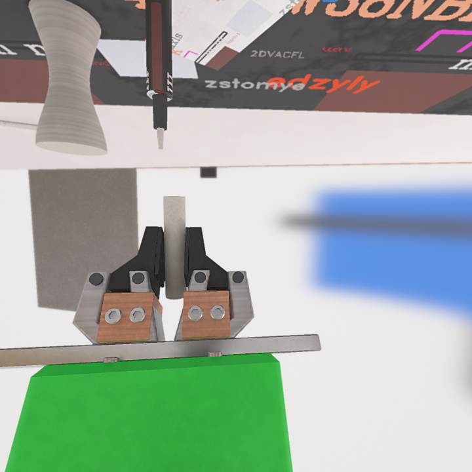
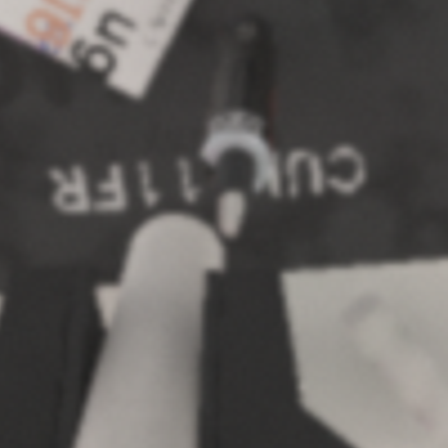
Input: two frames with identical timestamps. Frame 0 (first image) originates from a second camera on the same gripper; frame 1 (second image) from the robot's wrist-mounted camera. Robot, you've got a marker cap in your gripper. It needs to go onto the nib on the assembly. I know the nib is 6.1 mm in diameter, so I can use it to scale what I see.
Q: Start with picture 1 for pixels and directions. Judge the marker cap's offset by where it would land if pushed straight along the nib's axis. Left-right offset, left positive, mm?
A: -5.5 mm
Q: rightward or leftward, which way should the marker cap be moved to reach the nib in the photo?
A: leftward
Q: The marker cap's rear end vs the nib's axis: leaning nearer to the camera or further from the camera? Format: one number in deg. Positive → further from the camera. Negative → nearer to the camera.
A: 0
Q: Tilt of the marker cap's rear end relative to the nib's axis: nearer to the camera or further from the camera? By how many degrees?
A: 0°
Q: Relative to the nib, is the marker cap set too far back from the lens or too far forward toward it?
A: Too far back from the lens, 5.4 mm.
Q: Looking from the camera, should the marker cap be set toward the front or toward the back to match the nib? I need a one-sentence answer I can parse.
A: It should be set toward the front.
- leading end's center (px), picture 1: (174, 196)
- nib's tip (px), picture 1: (160, 149)
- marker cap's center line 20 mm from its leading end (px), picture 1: (175, 240)
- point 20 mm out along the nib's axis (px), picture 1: (161, 197)
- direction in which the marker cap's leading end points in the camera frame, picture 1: [0.01, -0.99, -0.11]
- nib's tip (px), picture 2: (229, 229)
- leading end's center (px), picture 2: (177, 254)
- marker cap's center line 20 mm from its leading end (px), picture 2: (158, 346)
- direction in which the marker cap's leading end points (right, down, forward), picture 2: [-0.10, -0.49, 0.86]
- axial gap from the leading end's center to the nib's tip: 19.2 mm
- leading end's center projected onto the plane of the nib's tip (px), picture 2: (190, 185)
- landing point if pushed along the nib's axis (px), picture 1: (173, 153)
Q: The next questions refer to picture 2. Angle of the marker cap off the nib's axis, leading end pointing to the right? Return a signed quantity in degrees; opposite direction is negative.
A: +1
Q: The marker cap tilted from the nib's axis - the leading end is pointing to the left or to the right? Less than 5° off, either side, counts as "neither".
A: neither
